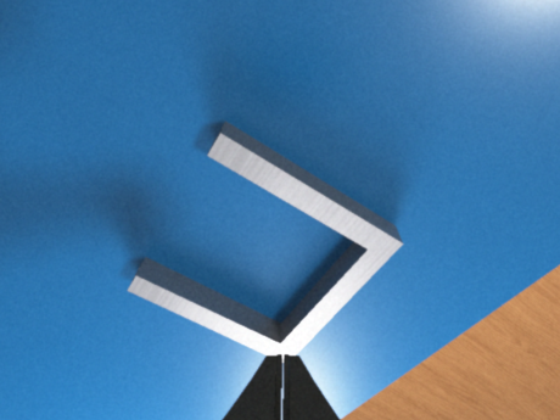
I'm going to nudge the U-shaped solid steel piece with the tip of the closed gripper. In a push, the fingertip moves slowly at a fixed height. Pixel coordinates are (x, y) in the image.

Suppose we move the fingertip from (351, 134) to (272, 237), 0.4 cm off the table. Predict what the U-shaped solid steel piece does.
It slides, and turns counterclockwise by about 15° (seen from above).
